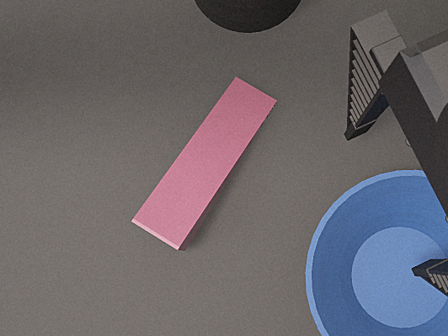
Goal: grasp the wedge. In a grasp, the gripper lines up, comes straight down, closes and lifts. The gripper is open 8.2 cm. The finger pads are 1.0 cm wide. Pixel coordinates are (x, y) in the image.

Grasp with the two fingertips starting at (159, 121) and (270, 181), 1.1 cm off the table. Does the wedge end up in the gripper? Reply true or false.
true
